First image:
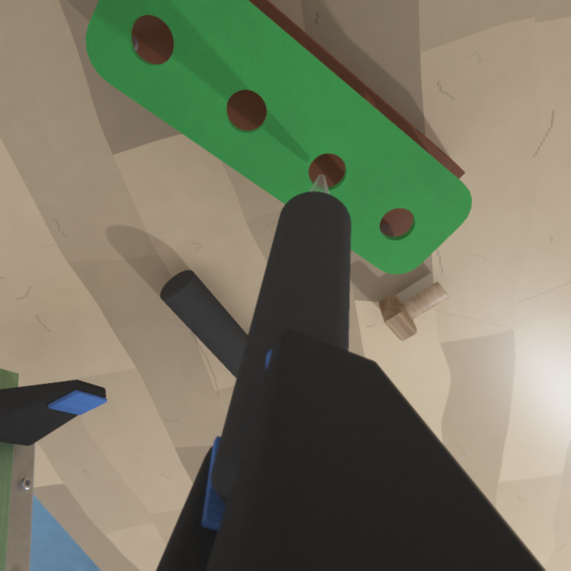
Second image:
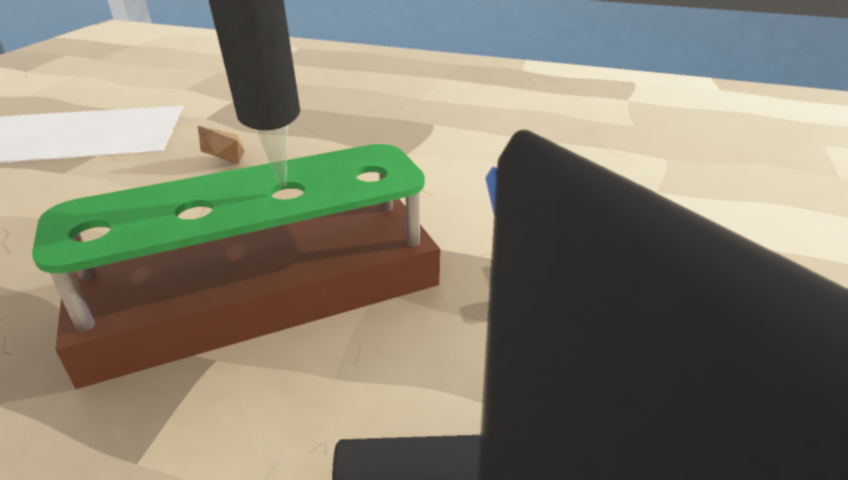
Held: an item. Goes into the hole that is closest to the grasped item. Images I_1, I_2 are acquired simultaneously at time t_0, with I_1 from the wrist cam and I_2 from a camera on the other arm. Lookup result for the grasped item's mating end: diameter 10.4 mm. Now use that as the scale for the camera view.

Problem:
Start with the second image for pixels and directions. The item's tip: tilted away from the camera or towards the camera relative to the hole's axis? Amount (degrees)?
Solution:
away, 9°

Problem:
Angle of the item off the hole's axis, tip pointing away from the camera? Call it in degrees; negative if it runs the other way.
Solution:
+9

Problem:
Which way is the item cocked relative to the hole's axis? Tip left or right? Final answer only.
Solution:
right

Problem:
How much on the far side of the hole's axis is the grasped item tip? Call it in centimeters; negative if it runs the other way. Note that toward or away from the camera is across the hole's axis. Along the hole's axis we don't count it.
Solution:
-0.18

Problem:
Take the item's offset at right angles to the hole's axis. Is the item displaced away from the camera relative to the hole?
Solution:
No

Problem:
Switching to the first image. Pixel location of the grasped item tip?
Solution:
(321, 177)

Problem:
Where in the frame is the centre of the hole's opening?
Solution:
(327, 172)

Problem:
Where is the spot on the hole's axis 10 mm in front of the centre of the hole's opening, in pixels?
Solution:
(330, 184)

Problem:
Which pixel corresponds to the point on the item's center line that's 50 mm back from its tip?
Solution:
(306, 284)

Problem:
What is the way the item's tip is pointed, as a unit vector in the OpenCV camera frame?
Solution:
[0.12, -0.62, 0.77]

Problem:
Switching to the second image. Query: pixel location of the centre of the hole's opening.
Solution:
(287, 190)

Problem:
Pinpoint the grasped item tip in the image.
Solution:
(283, 185)

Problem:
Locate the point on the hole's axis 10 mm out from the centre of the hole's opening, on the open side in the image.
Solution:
(283, 162)

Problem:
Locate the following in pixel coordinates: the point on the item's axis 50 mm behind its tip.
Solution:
(252, 30)

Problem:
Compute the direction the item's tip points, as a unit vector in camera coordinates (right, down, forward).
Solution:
[-0.02, 0.72, 0.70]

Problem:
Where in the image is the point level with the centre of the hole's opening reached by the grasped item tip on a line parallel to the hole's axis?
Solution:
(284, 193)

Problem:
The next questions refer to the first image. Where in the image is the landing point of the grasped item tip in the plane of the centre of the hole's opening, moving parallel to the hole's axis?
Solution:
(320, 174)
